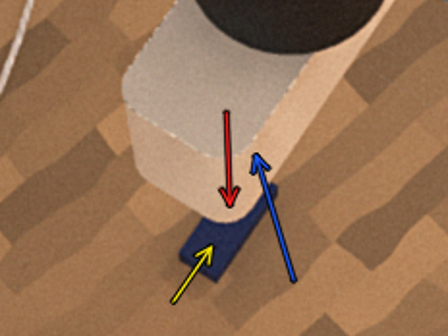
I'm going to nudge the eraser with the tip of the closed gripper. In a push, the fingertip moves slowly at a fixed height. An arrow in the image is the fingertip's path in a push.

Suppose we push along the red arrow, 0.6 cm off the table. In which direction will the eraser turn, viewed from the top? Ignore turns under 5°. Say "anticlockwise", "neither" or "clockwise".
clockwise
